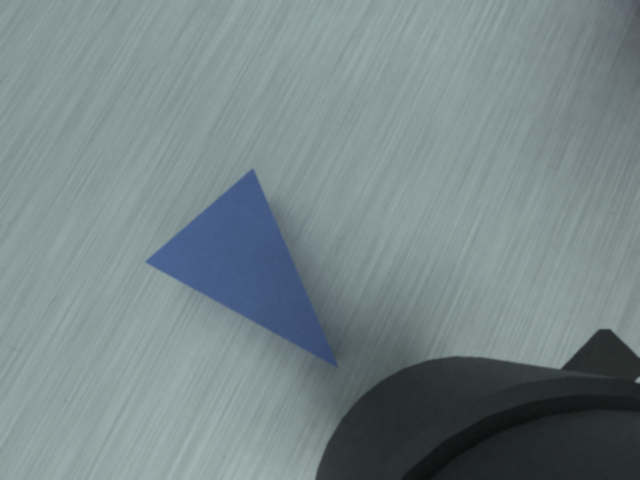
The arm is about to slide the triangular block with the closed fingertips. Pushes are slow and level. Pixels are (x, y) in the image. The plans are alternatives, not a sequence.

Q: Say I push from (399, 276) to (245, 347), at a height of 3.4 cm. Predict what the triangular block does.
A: It slides, and turns clockwise by about 50° (seen from above).

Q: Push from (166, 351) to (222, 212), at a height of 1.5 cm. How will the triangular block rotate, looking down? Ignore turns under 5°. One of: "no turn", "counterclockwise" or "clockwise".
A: clockwise

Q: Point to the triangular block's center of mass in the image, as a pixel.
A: (252, 270)

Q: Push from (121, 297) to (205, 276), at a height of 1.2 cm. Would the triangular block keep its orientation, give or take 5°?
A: No

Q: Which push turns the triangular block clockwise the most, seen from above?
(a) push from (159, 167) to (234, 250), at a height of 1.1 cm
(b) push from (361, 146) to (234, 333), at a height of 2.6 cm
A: (b)

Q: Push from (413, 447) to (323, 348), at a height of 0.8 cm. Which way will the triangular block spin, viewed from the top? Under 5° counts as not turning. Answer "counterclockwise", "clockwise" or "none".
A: none

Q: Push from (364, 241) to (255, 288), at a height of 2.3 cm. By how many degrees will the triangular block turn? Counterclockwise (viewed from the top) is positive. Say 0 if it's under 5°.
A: -38

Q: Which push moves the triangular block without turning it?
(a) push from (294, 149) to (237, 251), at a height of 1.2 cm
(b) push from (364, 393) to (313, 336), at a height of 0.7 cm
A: (b)
